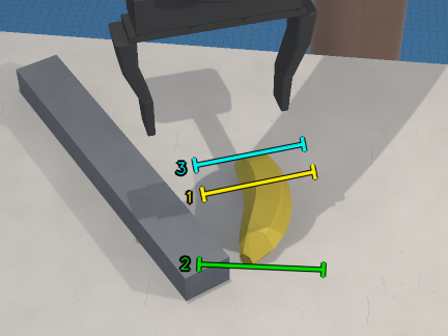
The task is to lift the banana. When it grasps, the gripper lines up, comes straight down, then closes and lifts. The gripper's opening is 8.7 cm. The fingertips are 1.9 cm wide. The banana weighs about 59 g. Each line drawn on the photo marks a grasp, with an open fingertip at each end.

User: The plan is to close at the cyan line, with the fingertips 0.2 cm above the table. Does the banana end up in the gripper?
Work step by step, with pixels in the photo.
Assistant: Open fingertips: (195, 165) and (303, 144)
Way in: clear.
The fingers overlap it by 1.1 cm from their tips.
They only catch its edge, so the first finger pushes it aside.
Answer: No.
